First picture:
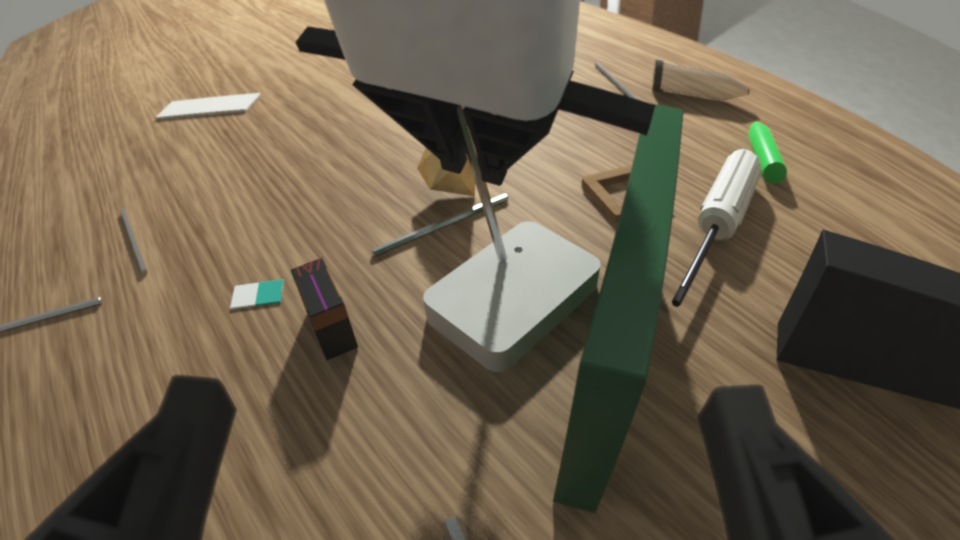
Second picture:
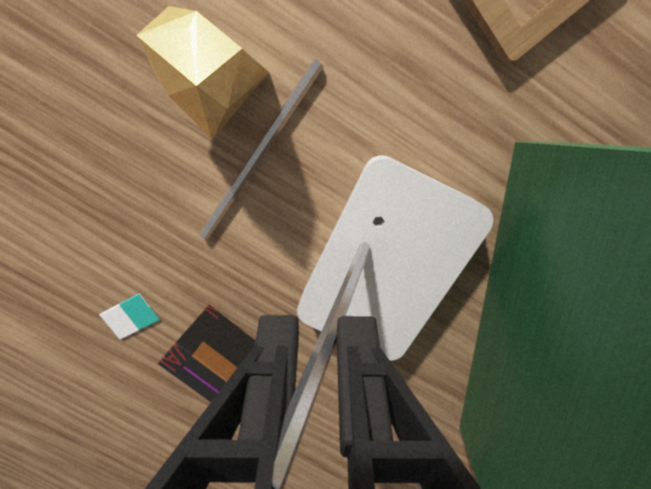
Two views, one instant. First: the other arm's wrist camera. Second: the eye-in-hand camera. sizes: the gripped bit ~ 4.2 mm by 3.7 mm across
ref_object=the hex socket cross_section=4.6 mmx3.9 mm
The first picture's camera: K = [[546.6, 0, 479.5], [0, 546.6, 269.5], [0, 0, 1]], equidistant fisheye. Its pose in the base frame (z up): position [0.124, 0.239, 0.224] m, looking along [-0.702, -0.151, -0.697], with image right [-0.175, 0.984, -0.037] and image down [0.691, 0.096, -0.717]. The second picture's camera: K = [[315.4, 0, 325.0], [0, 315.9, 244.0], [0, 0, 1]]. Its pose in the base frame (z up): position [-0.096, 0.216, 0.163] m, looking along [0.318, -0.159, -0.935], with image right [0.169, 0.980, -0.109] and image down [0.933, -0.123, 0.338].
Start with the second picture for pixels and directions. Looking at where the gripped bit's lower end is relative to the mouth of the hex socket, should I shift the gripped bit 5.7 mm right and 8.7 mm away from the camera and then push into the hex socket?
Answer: Not yet. That move goes the wrong way. Tilt the gripped bit's tail end 10° right and 4° toward the camera, pivoting on its leading end. Twist it 24° clockwise, as seen from its tail end. Shift the gripped bit 5.7 mm right and 8.7 mm toward the camera. Then push it straight in.
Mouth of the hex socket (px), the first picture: (518, 249)
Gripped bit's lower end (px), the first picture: (503, 260)
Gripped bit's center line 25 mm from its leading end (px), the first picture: (491, 219)
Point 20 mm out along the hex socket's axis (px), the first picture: (518, 216)
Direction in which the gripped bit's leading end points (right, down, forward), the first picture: [0.23, 0.68, 0.70]
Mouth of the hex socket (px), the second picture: (378, 222)
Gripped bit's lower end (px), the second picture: (364, 246)
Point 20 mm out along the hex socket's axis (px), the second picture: (381, 240)
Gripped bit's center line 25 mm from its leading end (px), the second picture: (350, 281)
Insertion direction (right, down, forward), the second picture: [0.11, -0.34, 0.93]
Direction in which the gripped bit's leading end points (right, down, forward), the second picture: [0.28, -0.41, 0.87]
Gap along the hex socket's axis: 0.5 mm
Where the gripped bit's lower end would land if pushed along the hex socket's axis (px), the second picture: (364, 246)
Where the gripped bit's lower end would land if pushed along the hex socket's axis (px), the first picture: (503, 260)
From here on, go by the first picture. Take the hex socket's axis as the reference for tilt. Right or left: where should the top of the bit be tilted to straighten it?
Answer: right
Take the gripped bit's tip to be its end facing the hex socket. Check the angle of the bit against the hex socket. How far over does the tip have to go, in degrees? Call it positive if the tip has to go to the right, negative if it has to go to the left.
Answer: -11°
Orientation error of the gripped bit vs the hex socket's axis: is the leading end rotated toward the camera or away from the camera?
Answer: Away
